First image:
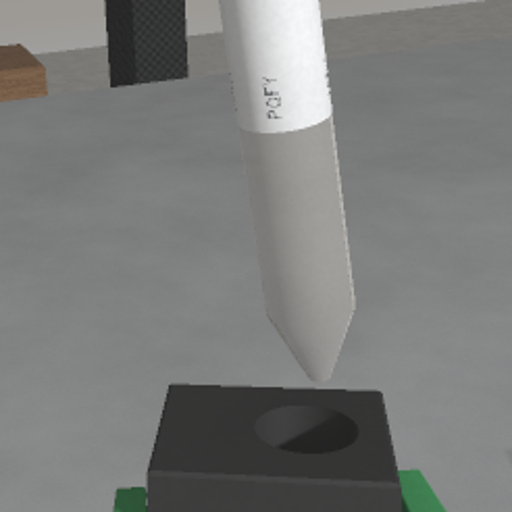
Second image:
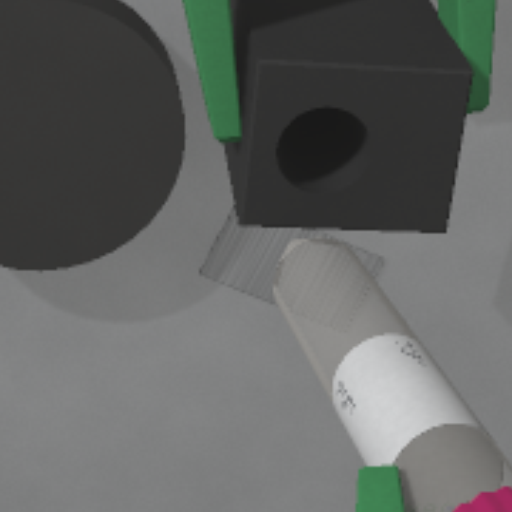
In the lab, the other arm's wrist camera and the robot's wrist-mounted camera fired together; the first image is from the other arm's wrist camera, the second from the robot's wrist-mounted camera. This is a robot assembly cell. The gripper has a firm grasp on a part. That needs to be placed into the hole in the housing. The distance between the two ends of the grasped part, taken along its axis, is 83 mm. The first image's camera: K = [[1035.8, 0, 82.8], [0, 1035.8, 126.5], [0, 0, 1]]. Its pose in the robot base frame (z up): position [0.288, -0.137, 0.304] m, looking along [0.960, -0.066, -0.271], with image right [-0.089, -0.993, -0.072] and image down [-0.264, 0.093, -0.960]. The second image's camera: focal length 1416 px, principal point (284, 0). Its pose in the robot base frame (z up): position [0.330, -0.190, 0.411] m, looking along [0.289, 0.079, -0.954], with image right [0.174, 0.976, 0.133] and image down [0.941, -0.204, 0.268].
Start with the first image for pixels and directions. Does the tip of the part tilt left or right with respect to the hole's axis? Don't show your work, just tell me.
Right
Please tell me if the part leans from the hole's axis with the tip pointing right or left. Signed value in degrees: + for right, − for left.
6
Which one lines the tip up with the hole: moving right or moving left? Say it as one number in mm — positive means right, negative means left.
-2
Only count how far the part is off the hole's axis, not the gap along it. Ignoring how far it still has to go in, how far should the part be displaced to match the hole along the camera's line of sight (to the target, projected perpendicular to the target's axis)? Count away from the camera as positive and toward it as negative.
-16 mm
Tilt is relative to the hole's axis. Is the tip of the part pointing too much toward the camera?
No
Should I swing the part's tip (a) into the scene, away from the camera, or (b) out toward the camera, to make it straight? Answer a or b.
b
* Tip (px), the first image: (319, 376)
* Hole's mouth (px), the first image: (306, 428)
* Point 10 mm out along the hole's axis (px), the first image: (305, 358)
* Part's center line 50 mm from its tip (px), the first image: (275, 55)
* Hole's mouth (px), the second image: (324, 150)
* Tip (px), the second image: (297, 249)
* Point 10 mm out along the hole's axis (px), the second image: (334, 184)
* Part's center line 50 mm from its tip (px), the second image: (408, 422)
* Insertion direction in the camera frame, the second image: [-0.12, -0.35, 0.93]
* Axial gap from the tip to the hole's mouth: 0 mm
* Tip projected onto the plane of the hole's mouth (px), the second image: (296, 247)
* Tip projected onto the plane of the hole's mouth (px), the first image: (319, 378)
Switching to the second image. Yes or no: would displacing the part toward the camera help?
Yes
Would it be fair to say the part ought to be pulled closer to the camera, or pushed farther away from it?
pulled
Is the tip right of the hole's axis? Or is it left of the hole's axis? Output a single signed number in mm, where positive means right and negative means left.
-8
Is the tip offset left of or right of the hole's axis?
Left
